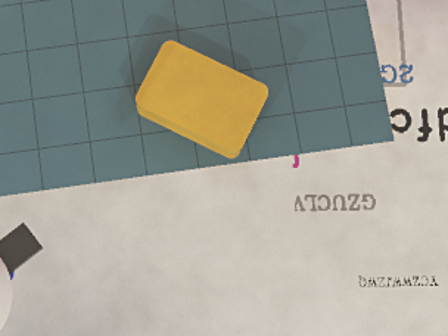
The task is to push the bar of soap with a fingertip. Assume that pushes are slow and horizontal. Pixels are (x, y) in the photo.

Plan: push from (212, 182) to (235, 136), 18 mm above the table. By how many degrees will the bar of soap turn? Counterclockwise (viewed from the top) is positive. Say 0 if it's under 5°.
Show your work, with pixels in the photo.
In the photo, it goes mostly up.
The center of mass is at (201, 100).
The push's line passes right of the center of mass.
Pushing up, right of the center of mass, turns it counterclockwise.
Answer: 17
